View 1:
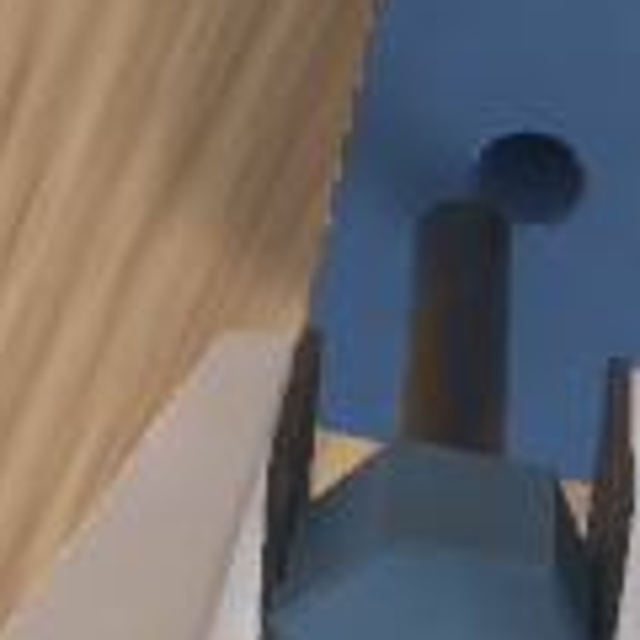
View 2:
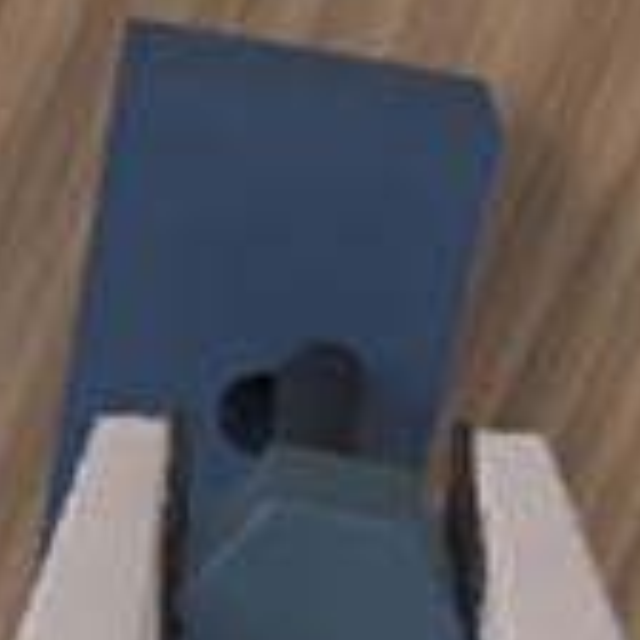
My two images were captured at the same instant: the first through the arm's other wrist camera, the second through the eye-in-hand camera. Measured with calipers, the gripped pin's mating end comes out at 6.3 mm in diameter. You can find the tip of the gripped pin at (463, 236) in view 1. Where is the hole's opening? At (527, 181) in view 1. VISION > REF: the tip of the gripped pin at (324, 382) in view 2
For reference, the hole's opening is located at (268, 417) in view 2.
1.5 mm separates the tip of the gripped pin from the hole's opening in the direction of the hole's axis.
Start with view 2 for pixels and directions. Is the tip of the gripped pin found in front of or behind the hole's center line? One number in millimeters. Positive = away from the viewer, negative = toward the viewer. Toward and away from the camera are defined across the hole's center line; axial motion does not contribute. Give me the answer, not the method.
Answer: -3.3
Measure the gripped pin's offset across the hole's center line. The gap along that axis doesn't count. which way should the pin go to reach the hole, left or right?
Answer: left
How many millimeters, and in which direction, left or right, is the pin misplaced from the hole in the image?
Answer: 3.9 mm, right
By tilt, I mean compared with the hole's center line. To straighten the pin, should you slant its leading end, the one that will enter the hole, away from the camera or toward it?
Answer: toward
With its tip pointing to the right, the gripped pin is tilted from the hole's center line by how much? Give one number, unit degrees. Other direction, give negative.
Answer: +1
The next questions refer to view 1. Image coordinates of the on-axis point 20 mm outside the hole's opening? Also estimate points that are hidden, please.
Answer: (515, 375)
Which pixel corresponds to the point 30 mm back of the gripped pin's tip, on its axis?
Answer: (441, 568)
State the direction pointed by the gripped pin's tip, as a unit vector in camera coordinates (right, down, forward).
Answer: [0.03, -0.41, 0.91]
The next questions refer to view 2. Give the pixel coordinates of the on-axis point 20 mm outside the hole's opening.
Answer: (266, 551)
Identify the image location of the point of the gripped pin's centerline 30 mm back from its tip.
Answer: (320, 579)
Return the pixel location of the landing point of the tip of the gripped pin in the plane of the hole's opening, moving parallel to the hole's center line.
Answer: (324, 373)
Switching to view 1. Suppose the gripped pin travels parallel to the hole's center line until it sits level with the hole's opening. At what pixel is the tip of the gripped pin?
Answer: (464, 222)
